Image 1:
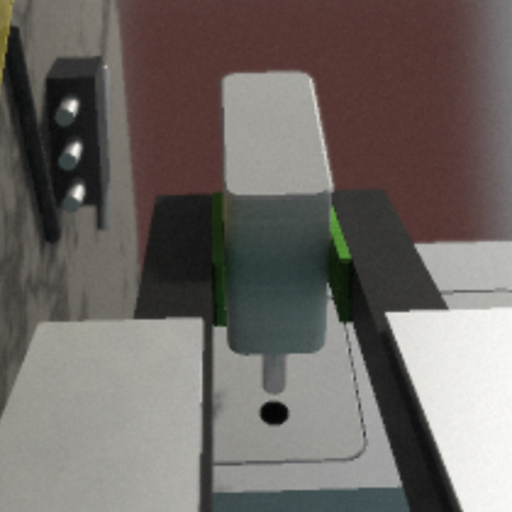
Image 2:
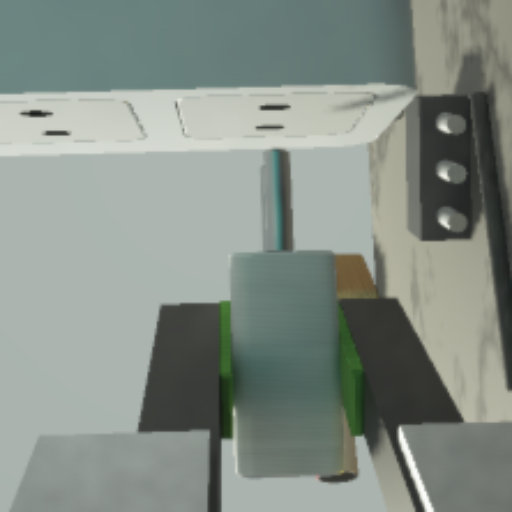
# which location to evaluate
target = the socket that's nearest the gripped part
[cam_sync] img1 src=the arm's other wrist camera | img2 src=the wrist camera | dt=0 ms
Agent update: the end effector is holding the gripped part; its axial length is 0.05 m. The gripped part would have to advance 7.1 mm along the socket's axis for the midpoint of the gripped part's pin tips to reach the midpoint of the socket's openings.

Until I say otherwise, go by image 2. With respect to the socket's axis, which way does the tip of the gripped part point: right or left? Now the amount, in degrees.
0°
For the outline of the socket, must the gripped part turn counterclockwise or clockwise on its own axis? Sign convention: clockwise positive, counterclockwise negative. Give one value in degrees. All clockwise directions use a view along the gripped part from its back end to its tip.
0
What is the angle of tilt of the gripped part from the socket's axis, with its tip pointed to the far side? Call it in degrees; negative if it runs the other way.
0
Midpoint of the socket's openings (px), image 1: [270, 371]
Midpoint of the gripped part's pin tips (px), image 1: [270, 345]
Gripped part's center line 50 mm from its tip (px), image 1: [271, 128]
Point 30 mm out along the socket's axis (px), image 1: [271, 254]
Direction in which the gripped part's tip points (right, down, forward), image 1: [0.02, 0.88, 0.48]
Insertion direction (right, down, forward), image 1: [0.02, 0.87, 0.48]
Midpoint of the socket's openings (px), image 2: [272, 118]
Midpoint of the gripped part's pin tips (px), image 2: [273, 158]
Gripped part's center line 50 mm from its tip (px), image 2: [284, 456]
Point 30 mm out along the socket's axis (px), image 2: [278, 291]
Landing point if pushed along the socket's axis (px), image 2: [272, 118]
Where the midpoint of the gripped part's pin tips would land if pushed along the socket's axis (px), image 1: [270, 371]
